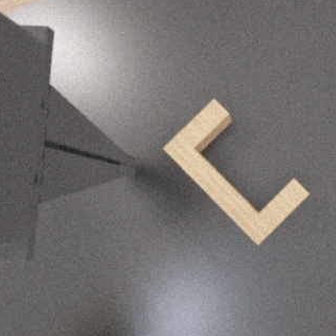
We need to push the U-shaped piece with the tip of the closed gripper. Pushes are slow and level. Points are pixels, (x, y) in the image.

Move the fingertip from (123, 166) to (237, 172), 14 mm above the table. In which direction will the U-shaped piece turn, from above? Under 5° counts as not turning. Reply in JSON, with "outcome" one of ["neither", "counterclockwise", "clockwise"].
{"outcome": "clockwise"}
